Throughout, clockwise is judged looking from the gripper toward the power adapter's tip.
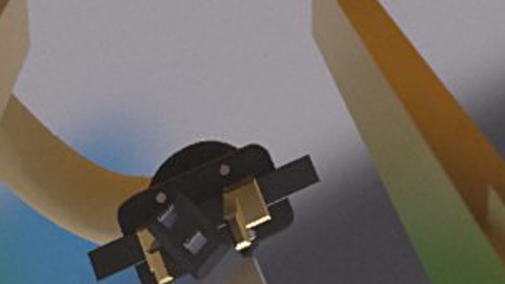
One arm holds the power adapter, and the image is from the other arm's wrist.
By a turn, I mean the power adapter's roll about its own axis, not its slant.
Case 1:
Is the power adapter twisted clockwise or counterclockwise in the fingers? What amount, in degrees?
25 deg clockwise
